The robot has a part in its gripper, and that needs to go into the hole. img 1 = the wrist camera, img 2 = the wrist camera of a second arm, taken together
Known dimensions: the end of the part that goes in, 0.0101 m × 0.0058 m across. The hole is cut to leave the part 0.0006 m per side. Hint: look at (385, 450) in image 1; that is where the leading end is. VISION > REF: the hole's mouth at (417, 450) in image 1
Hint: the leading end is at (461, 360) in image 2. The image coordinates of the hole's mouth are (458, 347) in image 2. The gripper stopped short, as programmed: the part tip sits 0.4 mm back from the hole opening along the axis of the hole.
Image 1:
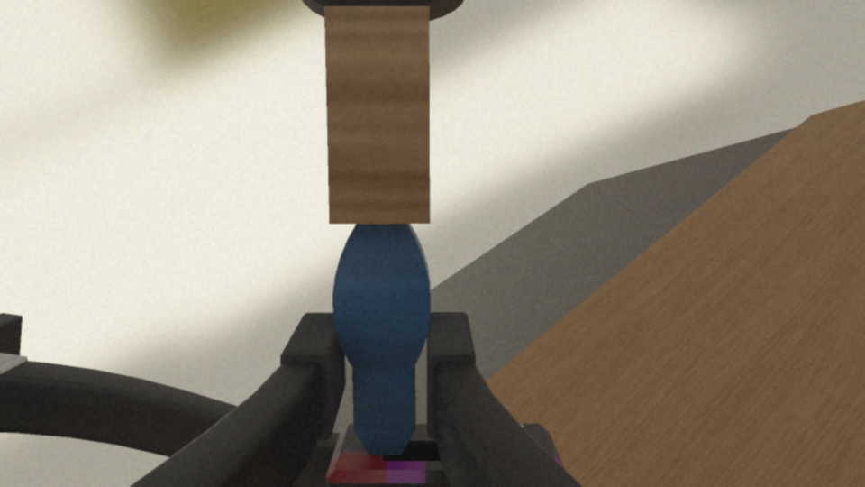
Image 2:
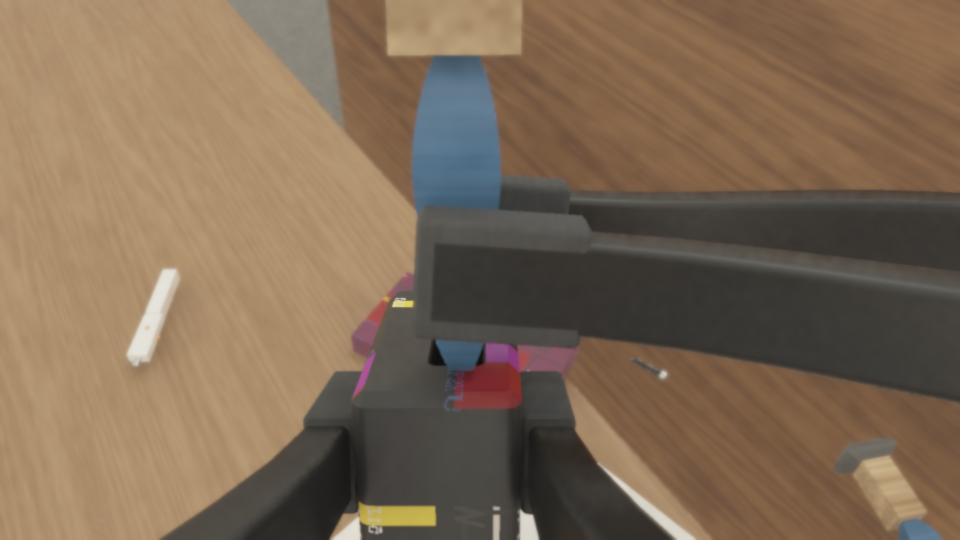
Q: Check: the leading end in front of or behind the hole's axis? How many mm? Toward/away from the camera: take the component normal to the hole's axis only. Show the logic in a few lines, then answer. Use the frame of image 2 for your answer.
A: Image 2: leading end at (461, 360), hole at (458, 347)
Image 1: leading end at (385, 450), hole at (417, 450)
Let g be the gap along the axis, d the offset away from image 2's camera, and s the offset to the right in image 2
s ≈ 0.5 mm
In image 2 it looks -1.8 mm out along the axis: 0.91 g + 0.41 d = -1.8
In image 1 it looks -5.3 mm across the axis (right is positive): 1.0 d + 0.03 s = -5.3
Solving: g = 0.4 mm, d = -5.3 mm
Answer: in front, 5.3 mm

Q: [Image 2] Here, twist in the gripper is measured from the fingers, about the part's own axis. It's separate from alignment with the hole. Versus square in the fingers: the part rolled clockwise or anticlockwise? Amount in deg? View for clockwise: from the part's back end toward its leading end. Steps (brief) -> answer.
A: Across its leading end, its midline runs from (449, 360) to (474, 360)
Square in the fingers, that would run from (449, 360) to (474, 360)
So it's rolled about 0°
Answer: 0°

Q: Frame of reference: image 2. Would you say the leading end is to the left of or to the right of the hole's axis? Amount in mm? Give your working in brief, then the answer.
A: Leading end at (461, 360), hole at (458, 347)
Gap along the axis ≈ 0.4 mm
Pushed straight in, it lands at (461, 363)
Its miss has a component of 3.5 px to the right
Scale that way ≈ 7.43 px/mm
Offset = 3.5 / 7.43 = 0.5 mm
Answer: right, 0.5 mm

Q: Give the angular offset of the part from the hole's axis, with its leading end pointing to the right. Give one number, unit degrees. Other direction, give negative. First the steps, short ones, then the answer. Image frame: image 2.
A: Leading end at (461, 360)
30 mm back along its center line: (458, 130)
If it were straight, that would be at (458, 130)
The difference has a component of 0.1 px to the right
At about 8.42 px/mm, that's 0.1 / 8.42 = 0.0 mm
Its back end leans asin(0.0 / 30) = 0° that way
Answer: 0

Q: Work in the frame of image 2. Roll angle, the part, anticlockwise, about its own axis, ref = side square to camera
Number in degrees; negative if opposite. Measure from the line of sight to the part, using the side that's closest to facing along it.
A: -2

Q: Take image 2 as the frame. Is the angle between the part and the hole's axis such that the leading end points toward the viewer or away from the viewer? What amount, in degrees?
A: 0°
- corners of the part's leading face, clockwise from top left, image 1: (369, 446), (402, 445), (402, 454), (368, 454)
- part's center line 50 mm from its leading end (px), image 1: (381, 149)
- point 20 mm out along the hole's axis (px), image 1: (416, 335)
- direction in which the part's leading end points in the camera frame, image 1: [0.00, 0.99, 0.12]
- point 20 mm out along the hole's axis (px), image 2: (455, 205)
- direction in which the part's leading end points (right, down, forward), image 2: [0.01, 0.95, 0.30]
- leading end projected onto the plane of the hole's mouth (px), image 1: (385, 452)

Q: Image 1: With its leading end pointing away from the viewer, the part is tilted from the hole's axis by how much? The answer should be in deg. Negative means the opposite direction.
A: 0
